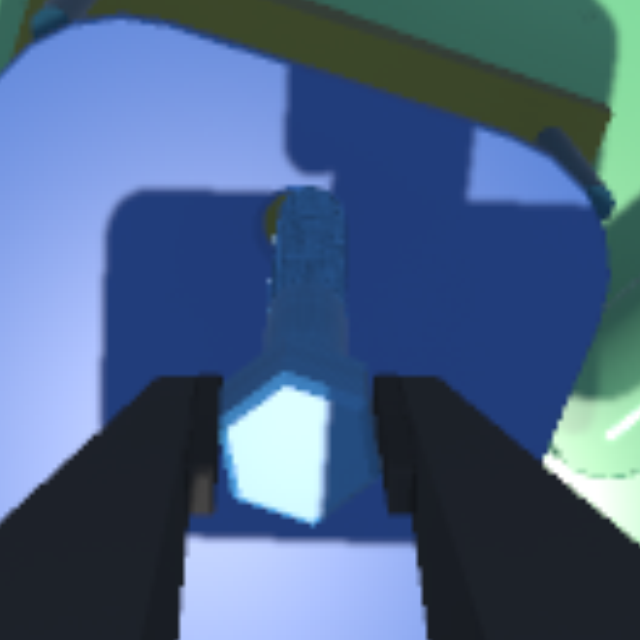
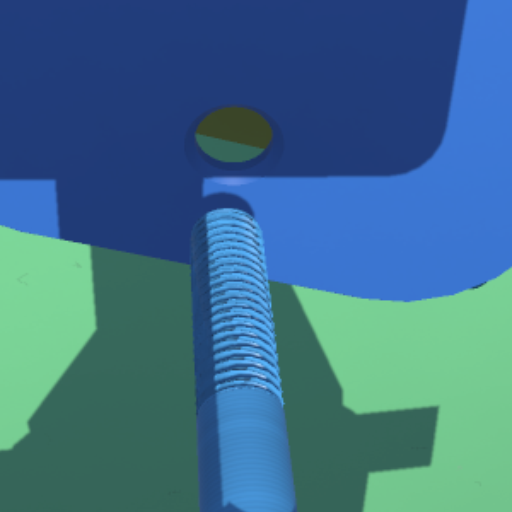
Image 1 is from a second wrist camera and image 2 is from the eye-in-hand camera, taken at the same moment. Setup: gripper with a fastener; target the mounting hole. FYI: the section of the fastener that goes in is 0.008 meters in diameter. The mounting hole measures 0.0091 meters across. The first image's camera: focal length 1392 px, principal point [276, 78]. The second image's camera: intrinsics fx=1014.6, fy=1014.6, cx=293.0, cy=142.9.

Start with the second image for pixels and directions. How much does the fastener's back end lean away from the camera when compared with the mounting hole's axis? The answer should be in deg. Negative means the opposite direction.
-3
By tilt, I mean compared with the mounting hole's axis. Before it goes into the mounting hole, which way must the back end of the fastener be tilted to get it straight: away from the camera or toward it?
The back end must be tilted 3° away from the camera.
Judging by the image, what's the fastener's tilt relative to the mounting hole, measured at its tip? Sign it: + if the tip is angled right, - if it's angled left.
-2°
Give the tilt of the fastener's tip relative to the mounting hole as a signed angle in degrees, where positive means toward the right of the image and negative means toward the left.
-2°
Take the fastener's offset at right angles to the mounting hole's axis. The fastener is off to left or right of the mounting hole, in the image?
Left
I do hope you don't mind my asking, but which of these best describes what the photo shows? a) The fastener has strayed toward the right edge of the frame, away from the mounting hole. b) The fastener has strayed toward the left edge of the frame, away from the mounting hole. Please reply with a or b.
b
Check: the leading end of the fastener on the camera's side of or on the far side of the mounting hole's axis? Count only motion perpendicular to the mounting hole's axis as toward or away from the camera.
Far side
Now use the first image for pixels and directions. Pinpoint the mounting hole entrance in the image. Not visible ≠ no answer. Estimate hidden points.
[299, 228]
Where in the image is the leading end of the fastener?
[311, 216]
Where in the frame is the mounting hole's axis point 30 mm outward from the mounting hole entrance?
[304, 325]
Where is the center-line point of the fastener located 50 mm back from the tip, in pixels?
[299, 445]
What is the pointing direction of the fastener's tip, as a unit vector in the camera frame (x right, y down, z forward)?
[0.04, -0.28, 0.96]
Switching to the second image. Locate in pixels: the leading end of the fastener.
[225, 235]
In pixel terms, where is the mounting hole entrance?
[234, 145]
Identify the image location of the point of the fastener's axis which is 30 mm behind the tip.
[243, 452]
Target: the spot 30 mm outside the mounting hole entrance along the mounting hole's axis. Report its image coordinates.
[238, 339]
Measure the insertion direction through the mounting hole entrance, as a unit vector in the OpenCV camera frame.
[-0.06, -0.58, 0.81]
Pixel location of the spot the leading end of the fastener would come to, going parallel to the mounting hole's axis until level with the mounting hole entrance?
[225, 179]
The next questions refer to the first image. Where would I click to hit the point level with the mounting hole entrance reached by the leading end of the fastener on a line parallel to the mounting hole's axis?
[309, 190]
